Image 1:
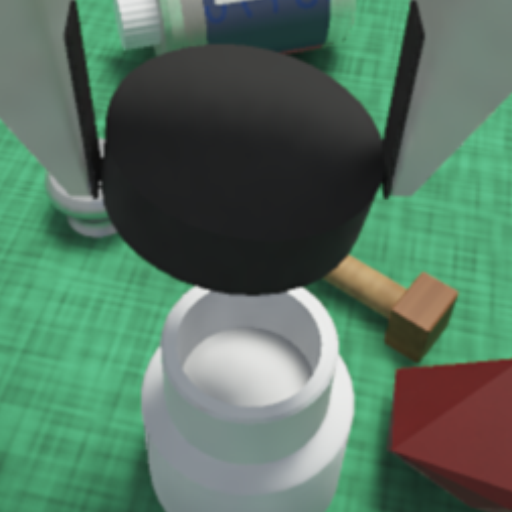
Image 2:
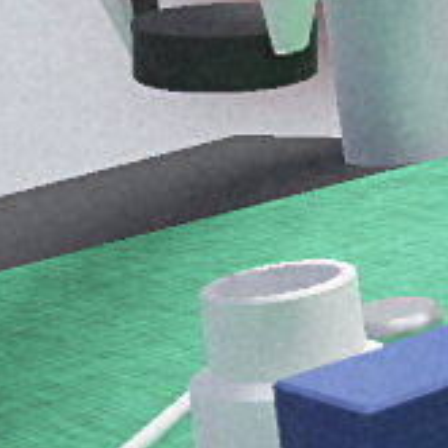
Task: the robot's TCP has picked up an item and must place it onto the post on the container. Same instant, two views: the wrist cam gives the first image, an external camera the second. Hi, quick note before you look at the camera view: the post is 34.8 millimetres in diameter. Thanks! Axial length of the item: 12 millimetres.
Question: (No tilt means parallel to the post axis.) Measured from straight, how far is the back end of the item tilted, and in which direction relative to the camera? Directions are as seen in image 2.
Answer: 6°, toward the camera
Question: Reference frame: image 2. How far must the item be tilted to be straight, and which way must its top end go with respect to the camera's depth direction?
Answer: 6 degrees, top end away from the camera
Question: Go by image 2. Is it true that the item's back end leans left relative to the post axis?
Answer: no
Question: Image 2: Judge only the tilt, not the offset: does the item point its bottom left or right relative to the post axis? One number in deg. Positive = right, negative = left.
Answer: -6
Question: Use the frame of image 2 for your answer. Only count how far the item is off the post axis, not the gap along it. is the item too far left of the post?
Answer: yes
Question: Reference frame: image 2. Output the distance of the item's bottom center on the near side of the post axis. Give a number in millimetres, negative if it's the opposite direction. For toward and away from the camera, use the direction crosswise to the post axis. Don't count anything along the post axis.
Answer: 0
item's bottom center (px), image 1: (233, 189)
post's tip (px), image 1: (249, 340)
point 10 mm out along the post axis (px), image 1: (250, 311)
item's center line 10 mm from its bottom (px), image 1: (244, 142)
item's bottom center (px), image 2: (226, 73)
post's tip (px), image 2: (277, 280)
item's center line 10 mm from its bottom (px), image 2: (225, 28)
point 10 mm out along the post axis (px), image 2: (271, 235)
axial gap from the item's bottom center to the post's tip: 47 mm
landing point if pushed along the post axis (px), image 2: (254, 283)
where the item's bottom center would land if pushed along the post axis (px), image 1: (231, 357)
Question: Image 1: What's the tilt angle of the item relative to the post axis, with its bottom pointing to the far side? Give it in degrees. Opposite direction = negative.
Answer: -1
